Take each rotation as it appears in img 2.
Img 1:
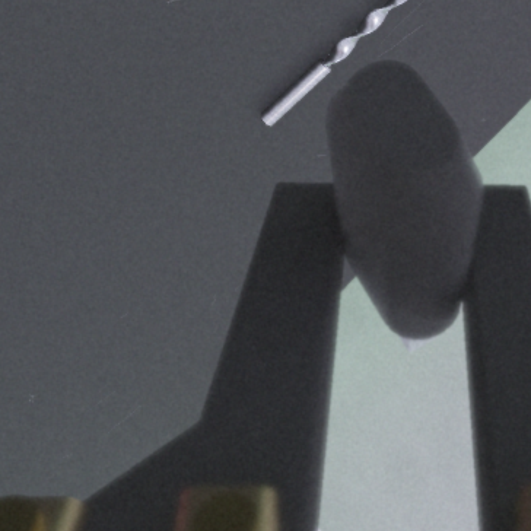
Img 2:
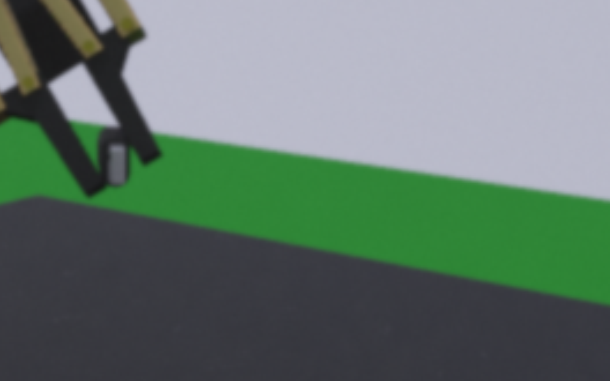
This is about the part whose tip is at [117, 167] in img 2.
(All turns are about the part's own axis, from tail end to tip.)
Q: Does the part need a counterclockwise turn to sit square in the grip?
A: yes
